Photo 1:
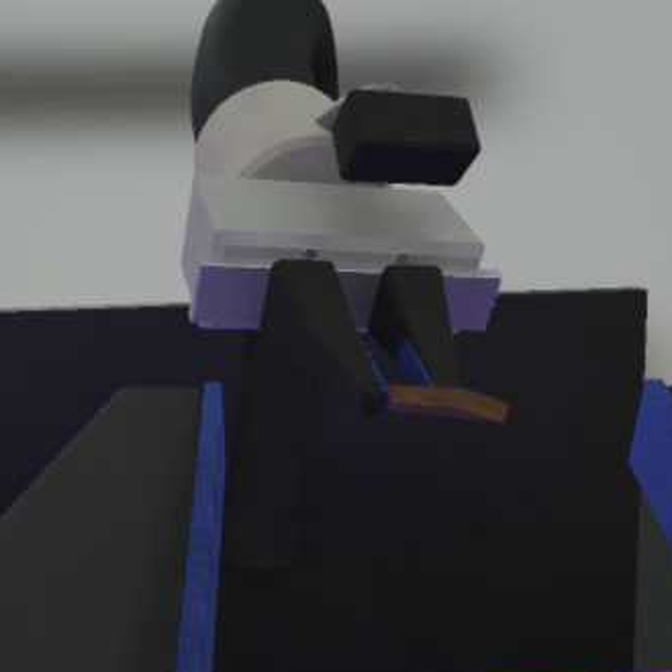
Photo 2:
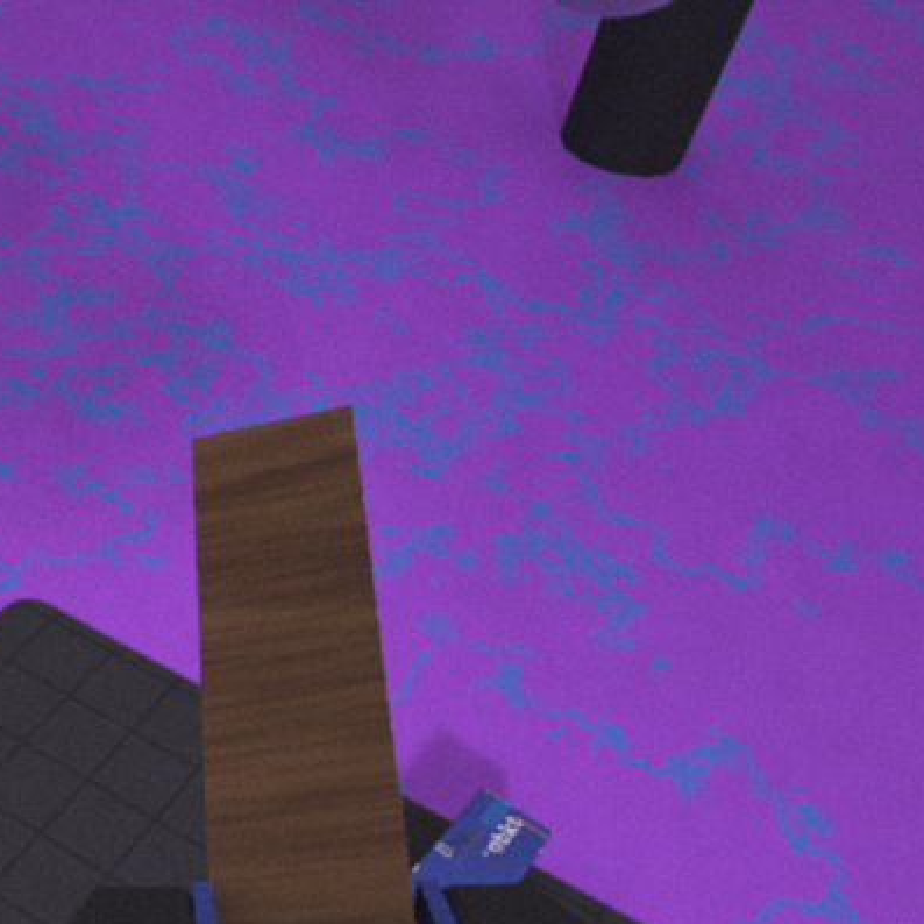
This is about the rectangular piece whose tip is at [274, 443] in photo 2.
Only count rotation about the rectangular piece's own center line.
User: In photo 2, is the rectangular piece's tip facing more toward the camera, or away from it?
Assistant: away

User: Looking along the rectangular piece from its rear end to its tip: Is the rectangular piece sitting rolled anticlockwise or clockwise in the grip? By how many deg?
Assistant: anticlockwise, 15°

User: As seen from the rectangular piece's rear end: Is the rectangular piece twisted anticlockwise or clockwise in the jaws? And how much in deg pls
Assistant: anticlockwise, 15°

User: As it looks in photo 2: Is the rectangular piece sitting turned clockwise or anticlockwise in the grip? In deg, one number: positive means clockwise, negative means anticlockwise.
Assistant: -15
